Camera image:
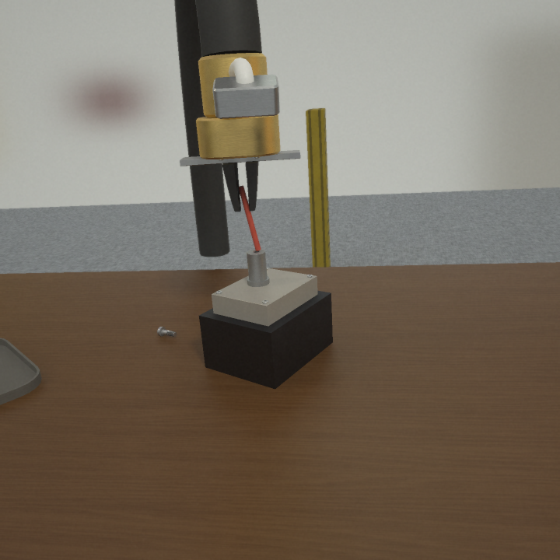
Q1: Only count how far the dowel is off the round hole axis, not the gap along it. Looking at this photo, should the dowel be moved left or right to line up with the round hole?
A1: It should be moved left.

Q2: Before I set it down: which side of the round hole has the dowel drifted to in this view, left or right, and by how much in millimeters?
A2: Right, 2.7 millimeters

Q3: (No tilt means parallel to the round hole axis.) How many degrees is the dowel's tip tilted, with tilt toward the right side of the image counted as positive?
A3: 10.7°

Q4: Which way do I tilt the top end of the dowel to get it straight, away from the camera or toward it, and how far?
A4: Toward the camera, 4.9 degrees

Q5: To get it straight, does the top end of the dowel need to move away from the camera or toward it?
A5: Toward
